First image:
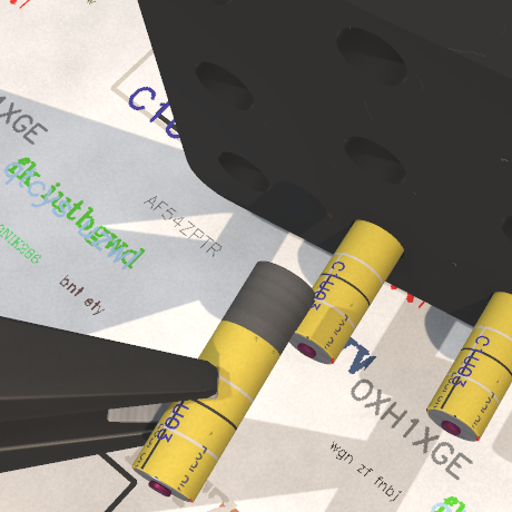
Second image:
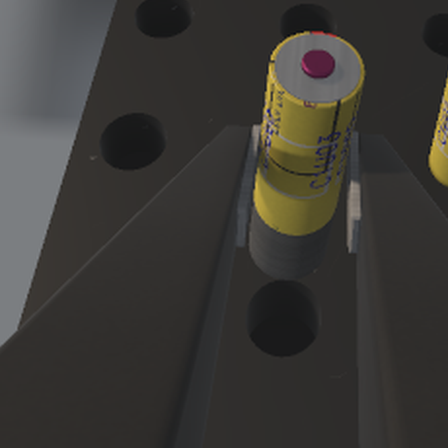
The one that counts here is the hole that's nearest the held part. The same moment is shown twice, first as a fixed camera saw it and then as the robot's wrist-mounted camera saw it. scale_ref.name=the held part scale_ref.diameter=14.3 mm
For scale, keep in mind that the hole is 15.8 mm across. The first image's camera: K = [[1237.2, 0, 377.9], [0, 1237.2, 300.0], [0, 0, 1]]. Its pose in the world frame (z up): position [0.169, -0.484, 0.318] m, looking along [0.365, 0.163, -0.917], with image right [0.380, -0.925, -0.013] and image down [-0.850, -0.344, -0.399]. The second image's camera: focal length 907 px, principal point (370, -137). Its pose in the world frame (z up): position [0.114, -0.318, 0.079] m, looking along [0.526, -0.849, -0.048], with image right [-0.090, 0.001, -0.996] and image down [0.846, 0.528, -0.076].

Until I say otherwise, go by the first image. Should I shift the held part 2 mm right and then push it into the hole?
Not yet. Swing the held part's tail end 2° left and 3° closer to the camera, pivoting on its tip. Then make that move, and slide it straight in.
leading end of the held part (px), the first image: (286, 278)
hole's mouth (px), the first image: (374, 160)
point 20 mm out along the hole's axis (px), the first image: (328, 231)
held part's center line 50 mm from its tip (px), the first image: (161, 485)
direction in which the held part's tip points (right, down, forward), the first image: [0.48, -0.83, 0.30]
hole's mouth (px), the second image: (283, 317)
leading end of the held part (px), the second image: (288, 242)
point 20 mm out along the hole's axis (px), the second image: (286, 270)
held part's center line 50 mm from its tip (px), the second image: (317, 66)
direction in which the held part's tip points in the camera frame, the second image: [-0.14, 0.78, 0.61]
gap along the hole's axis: 34 mm
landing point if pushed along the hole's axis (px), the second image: (282, 326)
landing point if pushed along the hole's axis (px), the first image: (367, 156)

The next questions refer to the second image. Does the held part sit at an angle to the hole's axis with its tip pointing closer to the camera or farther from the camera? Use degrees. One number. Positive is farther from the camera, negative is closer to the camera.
-1
